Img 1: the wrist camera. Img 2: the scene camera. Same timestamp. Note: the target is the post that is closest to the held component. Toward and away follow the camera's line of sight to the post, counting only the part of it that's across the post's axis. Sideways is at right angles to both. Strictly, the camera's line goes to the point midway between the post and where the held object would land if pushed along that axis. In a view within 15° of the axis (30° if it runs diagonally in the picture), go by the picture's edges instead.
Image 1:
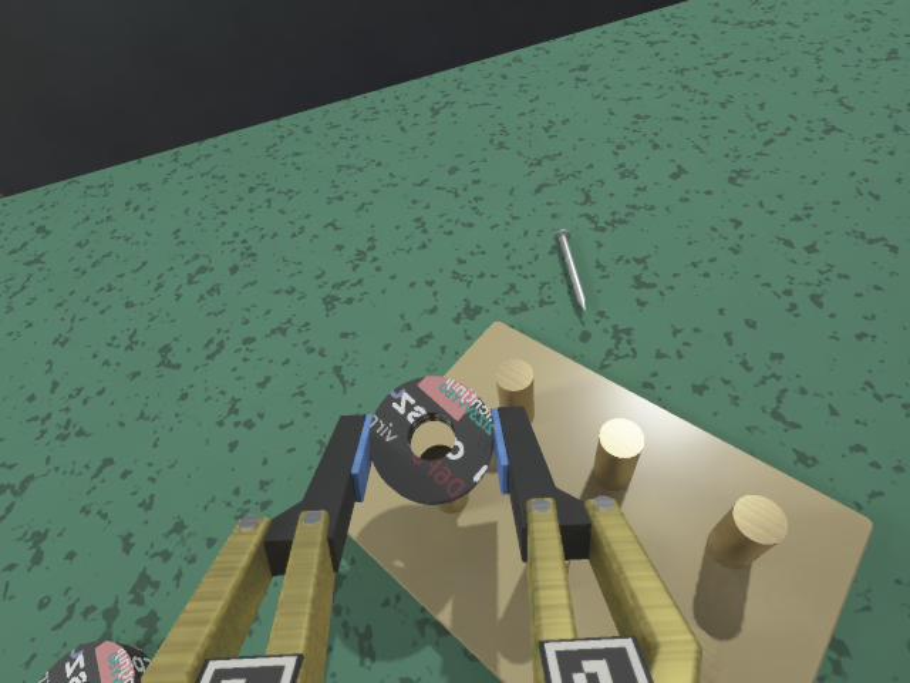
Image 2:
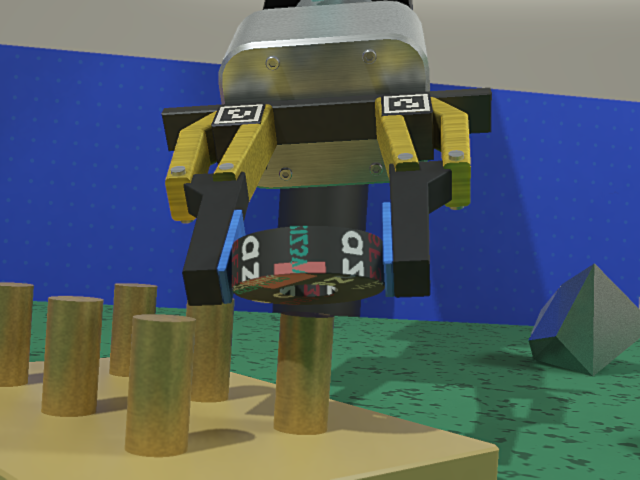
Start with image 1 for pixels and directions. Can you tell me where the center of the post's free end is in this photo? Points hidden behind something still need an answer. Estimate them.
(438, 463)
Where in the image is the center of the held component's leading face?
(433, 443)
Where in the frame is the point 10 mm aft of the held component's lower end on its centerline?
(431, 437)
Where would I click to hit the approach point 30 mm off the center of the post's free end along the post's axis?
(421, 422)
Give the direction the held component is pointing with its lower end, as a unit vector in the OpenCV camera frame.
[0.02, 0.38, 0.93]
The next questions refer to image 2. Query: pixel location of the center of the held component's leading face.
(308, 290)
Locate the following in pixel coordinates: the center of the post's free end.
(307, 314)
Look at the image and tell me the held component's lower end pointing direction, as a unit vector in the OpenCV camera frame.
[0.02, 0.96, -0.27]
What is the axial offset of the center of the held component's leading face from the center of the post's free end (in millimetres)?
6.7 mm
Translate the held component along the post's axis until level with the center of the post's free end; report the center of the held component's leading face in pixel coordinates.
(307, 316)
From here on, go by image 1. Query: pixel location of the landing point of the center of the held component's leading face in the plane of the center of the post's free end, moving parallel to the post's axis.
(437, 451)
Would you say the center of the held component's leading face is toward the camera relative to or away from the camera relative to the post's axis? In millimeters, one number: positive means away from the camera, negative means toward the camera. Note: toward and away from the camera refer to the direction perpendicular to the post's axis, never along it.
4.4
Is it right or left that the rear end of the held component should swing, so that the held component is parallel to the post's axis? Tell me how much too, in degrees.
Left, 1°
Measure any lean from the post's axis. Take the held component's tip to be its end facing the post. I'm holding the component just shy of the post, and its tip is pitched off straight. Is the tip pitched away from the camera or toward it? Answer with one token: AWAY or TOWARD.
AWAY
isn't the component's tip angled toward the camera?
no
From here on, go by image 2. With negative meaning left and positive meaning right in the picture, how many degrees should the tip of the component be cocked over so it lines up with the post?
-5°
